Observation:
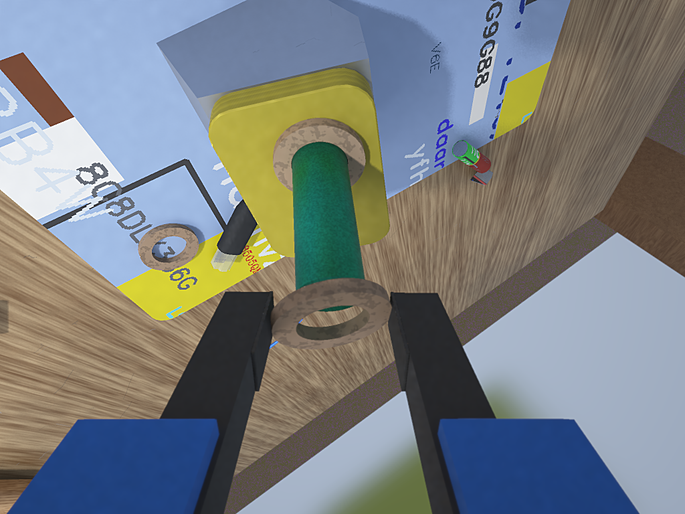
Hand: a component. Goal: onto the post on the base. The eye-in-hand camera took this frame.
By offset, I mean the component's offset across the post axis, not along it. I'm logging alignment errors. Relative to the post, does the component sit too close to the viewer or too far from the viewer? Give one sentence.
It sits too far from the viewer.
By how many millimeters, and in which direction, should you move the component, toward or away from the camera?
1.9 mm toward the camera
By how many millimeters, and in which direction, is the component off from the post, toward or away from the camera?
1.9 mm away from the camera
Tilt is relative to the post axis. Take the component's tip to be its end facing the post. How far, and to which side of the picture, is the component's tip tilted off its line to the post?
6.0° to the left
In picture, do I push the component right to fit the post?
Yes
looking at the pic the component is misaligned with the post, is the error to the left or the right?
to the left
